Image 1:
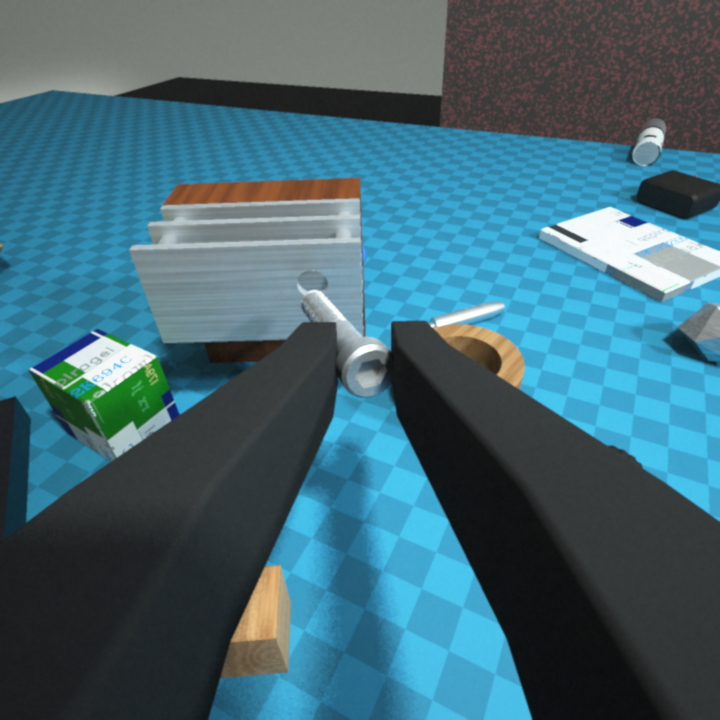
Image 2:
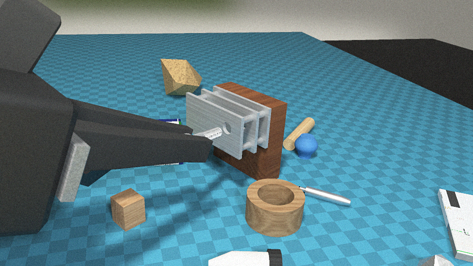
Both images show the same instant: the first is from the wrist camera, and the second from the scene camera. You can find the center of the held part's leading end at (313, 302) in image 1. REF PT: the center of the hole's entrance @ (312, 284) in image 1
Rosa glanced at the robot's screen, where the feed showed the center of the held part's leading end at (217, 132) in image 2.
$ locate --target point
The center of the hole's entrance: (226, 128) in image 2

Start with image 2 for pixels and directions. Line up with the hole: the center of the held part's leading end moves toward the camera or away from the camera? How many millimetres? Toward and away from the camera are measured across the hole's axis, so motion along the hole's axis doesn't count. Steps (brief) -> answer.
Image 2: tip at (217, 132), hole at (226, 128)
Image 1: tip at (313, 302), hole at (312, 284)
Let g be the gap along the axis, d the offset away from image 2's camera, and s the offset downward in image 2
s ≈ 0.7 mm
In image 2 it looks 7.5 mm out along the axis: 0.79 g + 0.62 d = 7.5
In image 1 it looks 1.1 mm across the axis (right is positive): -0.71 d + 0.71 s = 1.1
Solving: g = 10.2 mm, d = -0.8 mm
=> Away, 0.8 mm
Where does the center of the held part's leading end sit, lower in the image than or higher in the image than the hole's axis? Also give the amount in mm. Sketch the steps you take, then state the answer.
Tip at (217, 132), hole at (226, 128)
Gap along the axis ≈ 10.3 mm
Pushed straight in, it lands at (227, 128)
Its miss has a component of 0.9 px down in the image
Scale that way ≈ 1.31 px/mm
Offset = 0.9 / 1.31 = 0.7 mm
=> Lower, 0.7 mm
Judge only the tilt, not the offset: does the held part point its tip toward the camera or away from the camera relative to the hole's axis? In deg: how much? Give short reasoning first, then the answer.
Tip at (217, 132)
10 mm back along its center line: (211, 134)
If it were straight, that would be at (207, 135)
The difference has a component of 3.2 px toward the camera
At about 0.8 px/mm, that's 3.2 / 0.8 = 4.0 mm
Its back end leans asin(4.0 / 10) = 24° that way, so its tip points away from the camera
=> Away, 24°
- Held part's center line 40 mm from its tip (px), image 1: (359, 359)
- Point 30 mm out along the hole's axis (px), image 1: (303, 344)
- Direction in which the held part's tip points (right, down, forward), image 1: [-0.33, -0.41, 0.85]
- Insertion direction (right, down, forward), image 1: [0.00, -0.64, 0.77]
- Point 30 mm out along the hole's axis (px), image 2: (195, 138)
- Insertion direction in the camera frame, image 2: [0.74, -0.26, 0.62]
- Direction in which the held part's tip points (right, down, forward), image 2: [0.44, -0.16, 0.88]
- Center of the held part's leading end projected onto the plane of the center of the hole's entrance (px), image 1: (316, 284)
